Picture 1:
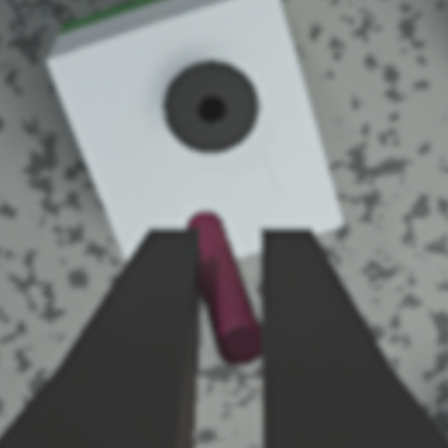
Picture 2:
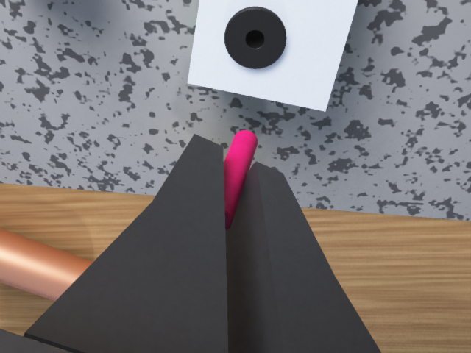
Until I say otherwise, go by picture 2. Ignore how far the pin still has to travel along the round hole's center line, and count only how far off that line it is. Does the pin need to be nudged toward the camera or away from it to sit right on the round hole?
Toward it
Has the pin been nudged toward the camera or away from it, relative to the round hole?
Away from it
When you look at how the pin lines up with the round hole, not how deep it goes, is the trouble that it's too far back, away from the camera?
Yes
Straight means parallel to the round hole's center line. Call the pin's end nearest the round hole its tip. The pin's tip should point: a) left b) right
a
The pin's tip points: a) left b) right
b
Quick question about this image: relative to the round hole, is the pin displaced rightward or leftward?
It's displaced rightward.
